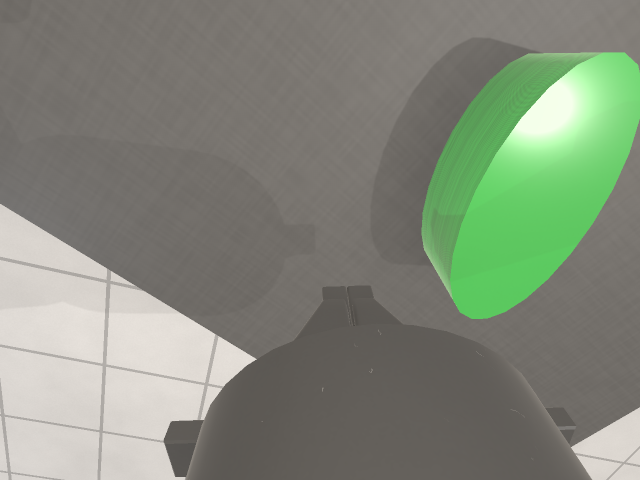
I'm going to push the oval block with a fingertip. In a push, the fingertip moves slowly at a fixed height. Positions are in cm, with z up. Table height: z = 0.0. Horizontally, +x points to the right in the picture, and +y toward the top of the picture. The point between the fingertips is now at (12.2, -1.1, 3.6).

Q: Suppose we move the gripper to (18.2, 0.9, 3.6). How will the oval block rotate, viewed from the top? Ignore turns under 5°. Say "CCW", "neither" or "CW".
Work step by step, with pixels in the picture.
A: The push goes from (346, 293) to (507, 246).
In the picture, it goes mostly right.
The center of mass is at (507, 187). Projected to the push's height, it's at (528, 201).
The push's line passes below the center of mass.
Pushing right, below the center of mass, turns it counterclockwise.
Answer: CCW
